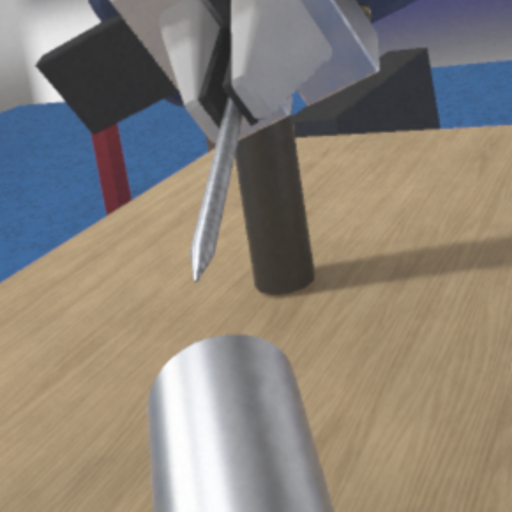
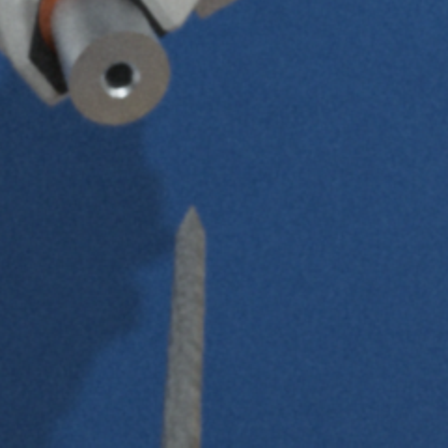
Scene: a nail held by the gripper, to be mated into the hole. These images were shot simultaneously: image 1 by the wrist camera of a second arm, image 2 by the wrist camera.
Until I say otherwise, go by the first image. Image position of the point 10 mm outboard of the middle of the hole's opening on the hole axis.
(211, 326)
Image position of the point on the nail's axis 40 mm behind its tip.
(235, 107)
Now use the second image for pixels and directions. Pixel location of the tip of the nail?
(192, 208)
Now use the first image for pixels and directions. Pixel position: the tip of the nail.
(195, 280)
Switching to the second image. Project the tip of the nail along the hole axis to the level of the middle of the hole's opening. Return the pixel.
(144, 103)
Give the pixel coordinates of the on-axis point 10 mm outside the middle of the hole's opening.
(135, 112)
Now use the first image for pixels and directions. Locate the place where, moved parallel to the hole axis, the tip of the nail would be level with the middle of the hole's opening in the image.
(221, 444)
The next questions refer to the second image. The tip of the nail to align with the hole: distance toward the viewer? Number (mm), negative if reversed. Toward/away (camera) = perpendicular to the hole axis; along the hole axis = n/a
5.3
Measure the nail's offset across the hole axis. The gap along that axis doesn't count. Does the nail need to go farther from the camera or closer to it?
Closer to the camera, by 5.3 mm.
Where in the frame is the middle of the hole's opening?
(120, 78)
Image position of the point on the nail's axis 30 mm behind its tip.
(180, 443)
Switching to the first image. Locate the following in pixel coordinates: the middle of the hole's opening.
(223, 397)
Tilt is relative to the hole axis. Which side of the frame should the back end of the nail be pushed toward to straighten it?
Left
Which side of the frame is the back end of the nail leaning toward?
Right
